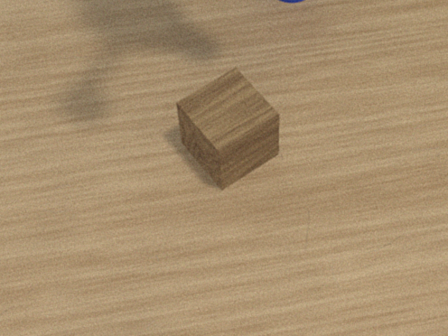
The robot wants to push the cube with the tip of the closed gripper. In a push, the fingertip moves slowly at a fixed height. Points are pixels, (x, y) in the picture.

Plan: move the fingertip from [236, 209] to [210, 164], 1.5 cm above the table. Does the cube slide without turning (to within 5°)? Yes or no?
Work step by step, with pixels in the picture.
In the picture, it goes mostly up.
The center of mass is at [228, 129]. Projected to the push's height, it's at [229, 139].
The push's line passes left of the center of mass.
Pushing up, left of the center of mass, turns it clockwise.
Answer: No
